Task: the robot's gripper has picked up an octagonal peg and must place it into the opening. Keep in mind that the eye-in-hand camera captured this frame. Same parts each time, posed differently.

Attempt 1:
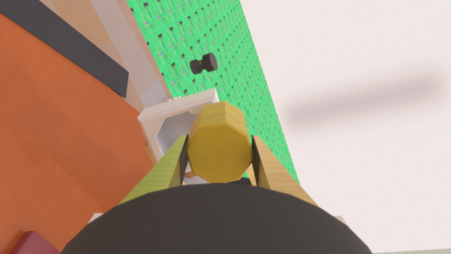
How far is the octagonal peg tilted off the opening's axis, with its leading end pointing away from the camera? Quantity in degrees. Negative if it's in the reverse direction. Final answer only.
+1
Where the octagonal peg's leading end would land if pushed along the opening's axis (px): (220, 125)
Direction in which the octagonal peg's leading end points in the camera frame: [-0.01, -0.32, 0.95]

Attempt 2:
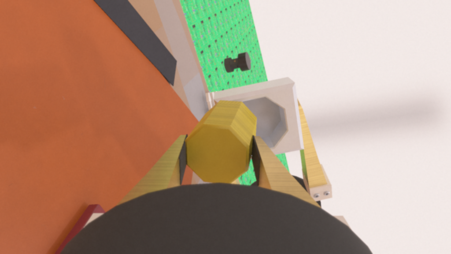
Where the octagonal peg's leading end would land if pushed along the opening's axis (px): (230, 123)
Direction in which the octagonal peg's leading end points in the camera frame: [0.18, -0.35, 0.92]

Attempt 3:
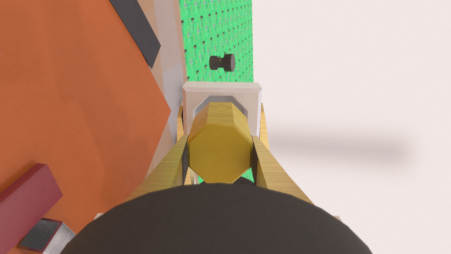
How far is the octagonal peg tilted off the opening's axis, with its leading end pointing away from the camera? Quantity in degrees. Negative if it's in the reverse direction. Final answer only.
0
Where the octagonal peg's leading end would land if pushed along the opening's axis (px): (220, 121)
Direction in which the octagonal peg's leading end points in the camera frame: [-0.01, -0.32, 0.95]

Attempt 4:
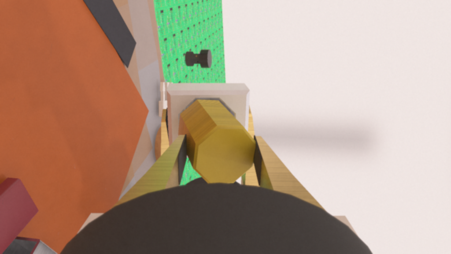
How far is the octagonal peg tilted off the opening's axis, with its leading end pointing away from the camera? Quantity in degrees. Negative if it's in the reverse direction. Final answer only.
-4
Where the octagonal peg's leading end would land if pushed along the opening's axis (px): (204, 122)
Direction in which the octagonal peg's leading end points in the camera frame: [-0.31, -0.37, 0.88]

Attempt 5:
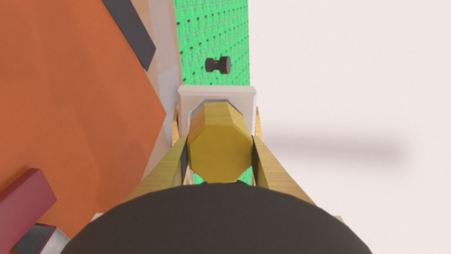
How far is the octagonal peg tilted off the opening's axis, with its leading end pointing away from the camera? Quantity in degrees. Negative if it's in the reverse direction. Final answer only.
0
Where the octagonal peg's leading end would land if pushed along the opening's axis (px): (216, 122)
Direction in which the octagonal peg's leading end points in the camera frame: [-0.07, -0.32, 0.95]

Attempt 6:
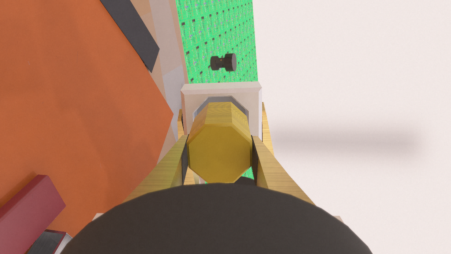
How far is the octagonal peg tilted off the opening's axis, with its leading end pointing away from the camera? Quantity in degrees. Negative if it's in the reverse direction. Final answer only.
0
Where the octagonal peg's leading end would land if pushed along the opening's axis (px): (221, 123)
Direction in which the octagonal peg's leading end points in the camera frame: [0.00, -0.32, 0.95]

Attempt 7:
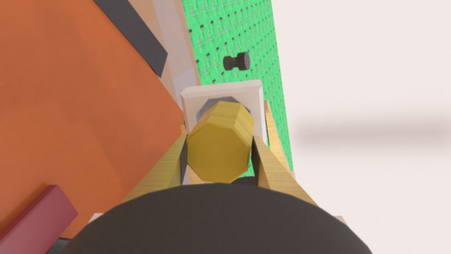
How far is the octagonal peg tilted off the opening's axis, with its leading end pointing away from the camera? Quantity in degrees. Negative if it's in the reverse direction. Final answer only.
-1
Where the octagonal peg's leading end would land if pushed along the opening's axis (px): (228, 124)
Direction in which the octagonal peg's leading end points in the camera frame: [0.13, -0.32, 0.94]

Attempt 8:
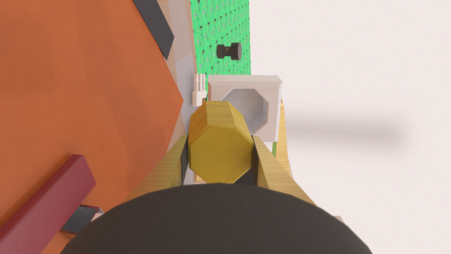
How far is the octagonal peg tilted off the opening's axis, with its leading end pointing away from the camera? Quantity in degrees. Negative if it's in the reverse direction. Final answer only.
0
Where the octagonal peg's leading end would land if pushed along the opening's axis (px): (216, 112)
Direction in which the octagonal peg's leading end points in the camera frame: [-0.08, -0.35, 0.93]
